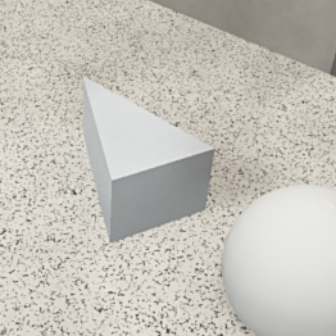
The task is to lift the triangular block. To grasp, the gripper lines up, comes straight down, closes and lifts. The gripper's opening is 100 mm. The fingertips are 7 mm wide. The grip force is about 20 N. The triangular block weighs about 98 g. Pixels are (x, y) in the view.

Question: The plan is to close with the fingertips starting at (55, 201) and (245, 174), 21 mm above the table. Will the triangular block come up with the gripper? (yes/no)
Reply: yes
